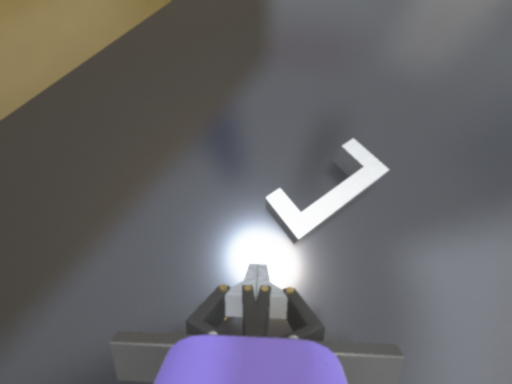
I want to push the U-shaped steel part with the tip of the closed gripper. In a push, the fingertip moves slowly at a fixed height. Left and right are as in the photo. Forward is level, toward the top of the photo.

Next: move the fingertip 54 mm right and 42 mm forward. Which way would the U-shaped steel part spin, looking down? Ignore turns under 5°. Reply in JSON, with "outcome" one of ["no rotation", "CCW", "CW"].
{"outcome": "CCW"}

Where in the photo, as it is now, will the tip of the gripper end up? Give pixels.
(322, 217)

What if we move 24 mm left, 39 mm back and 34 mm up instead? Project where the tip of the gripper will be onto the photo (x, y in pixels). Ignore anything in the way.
(211, 348)
